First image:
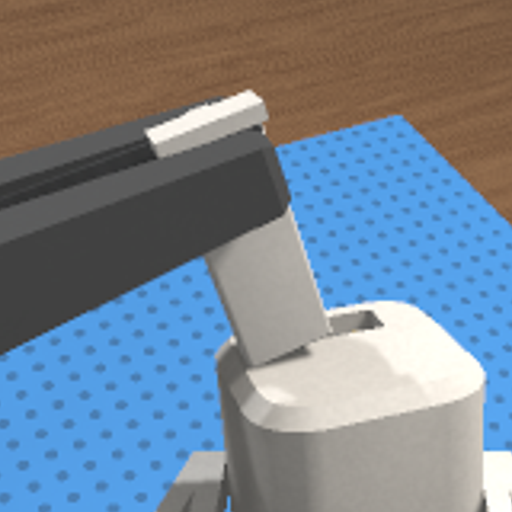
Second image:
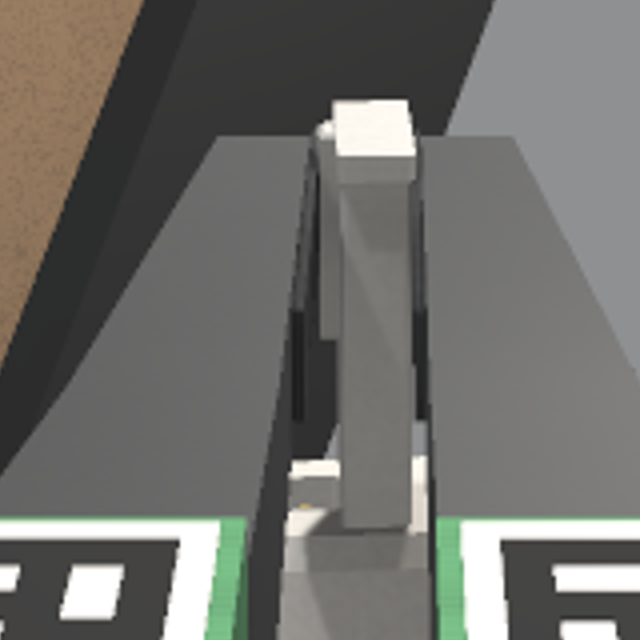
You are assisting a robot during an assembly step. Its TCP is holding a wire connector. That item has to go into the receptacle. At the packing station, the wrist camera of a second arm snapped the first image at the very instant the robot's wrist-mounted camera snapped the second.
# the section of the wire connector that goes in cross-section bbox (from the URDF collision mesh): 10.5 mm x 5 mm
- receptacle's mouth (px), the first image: [336, 325]
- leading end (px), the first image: [286, 343]
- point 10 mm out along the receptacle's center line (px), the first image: [332, 250]
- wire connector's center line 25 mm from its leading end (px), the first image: [215, 150]
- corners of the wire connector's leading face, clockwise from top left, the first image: [240, 352], [320, 317], [334, 334], [251, 371]
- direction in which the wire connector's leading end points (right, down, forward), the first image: [0.27, 0.83, 0.49]
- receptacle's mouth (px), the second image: [305, 493]
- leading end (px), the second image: [374, 496]
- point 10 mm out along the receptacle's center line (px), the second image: [302, 363]
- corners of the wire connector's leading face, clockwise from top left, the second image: [338, 464], [403, 462], [411, 530], [342, 531]
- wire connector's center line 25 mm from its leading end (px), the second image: [373, 178]
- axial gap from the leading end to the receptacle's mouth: 0.14 cm
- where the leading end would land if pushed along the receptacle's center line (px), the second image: [374, 515]
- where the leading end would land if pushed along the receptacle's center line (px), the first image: [287, 354]
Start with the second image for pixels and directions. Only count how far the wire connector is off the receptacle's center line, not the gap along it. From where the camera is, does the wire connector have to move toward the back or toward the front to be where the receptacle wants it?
back
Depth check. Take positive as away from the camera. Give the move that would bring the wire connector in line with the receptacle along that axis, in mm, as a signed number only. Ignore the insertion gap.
+7.8
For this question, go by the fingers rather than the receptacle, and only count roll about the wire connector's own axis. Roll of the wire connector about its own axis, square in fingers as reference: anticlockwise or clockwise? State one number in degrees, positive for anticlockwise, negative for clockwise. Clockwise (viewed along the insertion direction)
3
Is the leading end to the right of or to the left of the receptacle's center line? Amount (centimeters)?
right, 0.52 cm
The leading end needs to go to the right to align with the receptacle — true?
no
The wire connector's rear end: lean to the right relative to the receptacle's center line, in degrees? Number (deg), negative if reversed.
1
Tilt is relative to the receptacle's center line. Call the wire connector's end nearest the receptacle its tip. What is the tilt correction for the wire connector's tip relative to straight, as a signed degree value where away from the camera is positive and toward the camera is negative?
-15°
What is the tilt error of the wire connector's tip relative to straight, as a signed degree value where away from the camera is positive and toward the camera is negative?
+15°
